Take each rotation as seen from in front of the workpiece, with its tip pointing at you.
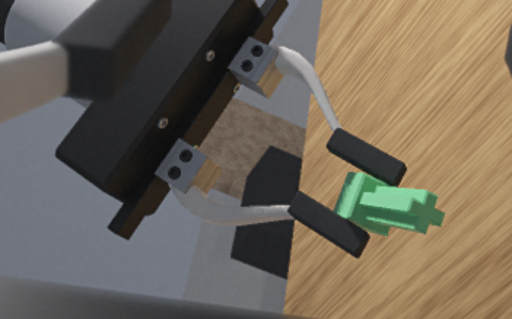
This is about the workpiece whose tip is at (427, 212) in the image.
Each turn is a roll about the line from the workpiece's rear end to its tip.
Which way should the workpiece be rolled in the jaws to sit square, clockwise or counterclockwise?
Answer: Clockwise
